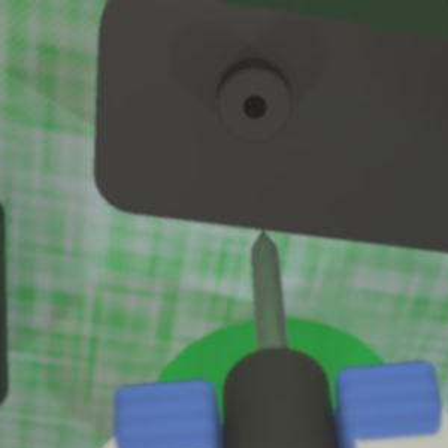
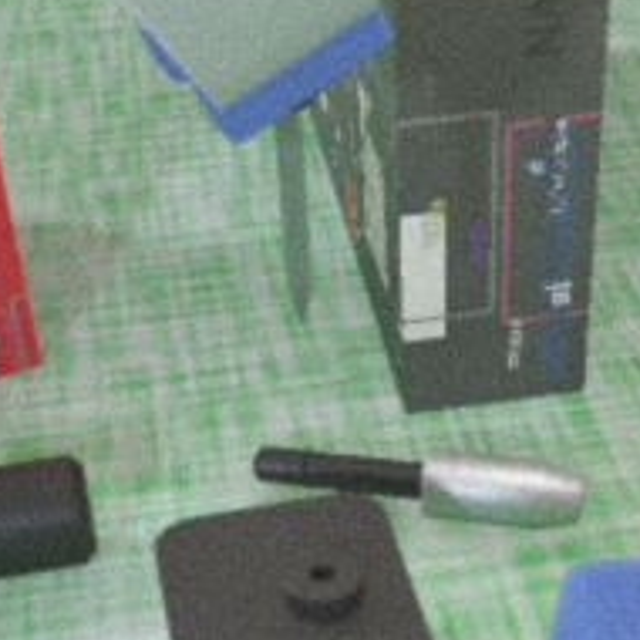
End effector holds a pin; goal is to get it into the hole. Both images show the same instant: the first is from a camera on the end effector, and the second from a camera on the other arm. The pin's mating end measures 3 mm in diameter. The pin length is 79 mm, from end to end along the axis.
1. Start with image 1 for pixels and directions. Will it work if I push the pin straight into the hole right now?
Yes. It's lined up and straight, so guide it straight in.
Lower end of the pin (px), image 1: (263,232)
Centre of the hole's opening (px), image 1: (254,107)
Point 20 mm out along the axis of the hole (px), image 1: (259,164)
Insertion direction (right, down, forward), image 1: [-0.07, -0.62, 0.78]
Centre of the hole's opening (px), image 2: (322,573)
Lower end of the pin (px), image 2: (302,324)
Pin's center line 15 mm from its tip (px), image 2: (293,207)
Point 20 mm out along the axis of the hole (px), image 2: (312,452)
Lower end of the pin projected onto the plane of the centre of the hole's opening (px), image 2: (321,572)
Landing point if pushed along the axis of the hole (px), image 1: (253,107)
